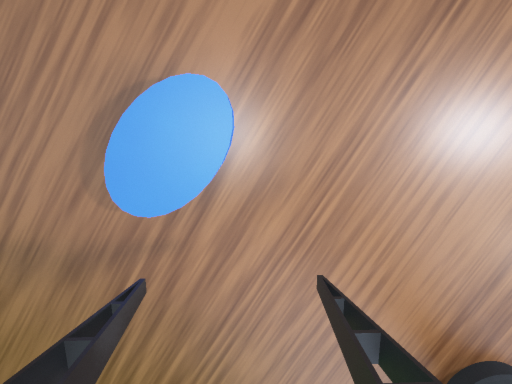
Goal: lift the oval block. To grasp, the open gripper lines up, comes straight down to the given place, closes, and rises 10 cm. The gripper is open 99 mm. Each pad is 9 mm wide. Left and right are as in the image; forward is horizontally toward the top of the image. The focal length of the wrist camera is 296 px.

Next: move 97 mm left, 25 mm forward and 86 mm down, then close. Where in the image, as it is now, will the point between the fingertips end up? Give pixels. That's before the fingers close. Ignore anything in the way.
(121, 206)

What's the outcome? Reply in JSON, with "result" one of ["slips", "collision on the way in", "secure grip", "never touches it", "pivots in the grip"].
{"result": "collision on the way in"}

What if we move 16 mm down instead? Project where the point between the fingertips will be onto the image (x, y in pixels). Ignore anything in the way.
(233, 270)

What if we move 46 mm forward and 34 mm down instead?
(233, 193)
